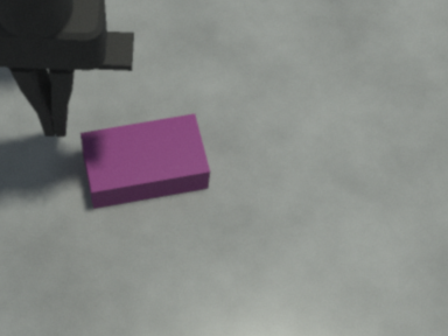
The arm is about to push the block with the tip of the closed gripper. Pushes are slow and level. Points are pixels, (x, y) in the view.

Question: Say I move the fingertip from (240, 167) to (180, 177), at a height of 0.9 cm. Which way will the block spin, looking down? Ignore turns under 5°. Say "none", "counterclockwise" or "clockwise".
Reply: clockwise
